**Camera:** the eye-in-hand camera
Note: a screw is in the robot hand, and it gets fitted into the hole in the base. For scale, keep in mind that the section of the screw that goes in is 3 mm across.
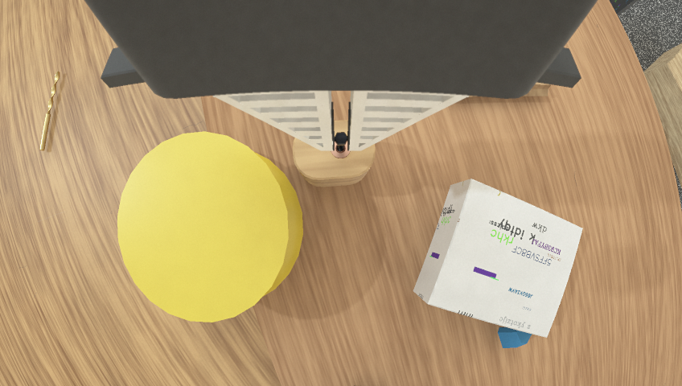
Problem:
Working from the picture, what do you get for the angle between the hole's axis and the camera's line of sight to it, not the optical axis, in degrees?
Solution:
12.2°
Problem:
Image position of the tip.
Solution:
(340, 148)
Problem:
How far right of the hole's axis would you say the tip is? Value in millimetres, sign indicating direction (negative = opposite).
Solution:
-0.1
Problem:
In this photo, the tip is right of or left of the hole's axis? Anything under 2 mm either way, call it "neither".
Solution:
neither
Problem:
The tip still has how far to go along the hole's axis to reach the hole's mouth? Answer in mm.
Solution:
Unclear when looking along the axis: about 0 to 10 mm. A look from the side would help.
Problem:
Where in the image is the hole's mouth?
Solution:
(340, 148)
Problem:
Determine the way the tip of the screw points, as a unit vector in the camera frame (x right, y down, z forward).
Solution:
[-0.02, 0.08, 1.00]
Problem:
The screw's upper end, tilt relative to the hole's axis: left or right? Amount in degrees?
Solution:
right, 0.2°
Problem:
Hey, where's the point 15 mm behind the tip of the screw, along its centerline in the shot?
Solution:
(340, 140)
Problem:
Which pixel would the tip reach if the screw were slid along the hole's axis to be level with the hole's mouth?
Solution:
(340, 149)
